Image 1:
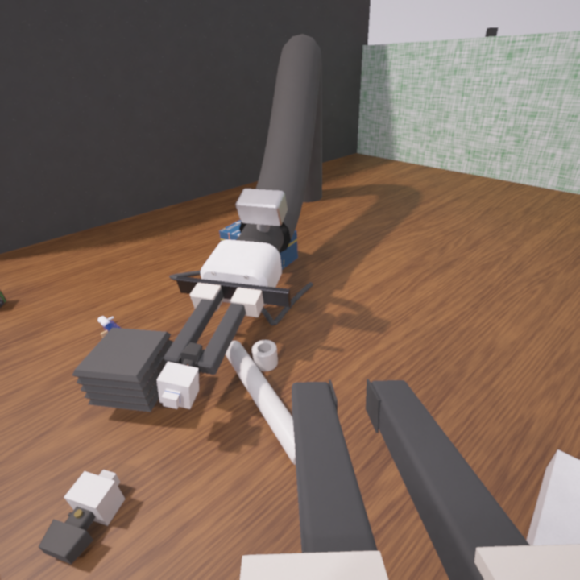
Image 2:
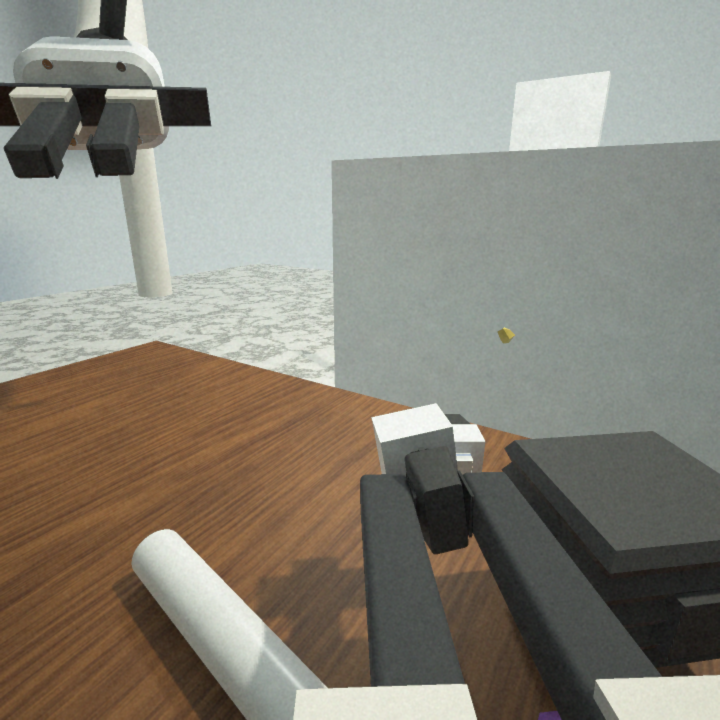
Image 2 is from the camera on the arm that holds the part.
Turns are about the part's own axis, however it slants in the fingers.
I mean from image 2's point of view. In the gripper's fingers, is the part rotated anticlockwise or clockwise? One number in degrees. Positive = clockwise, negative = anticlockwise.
-9.7
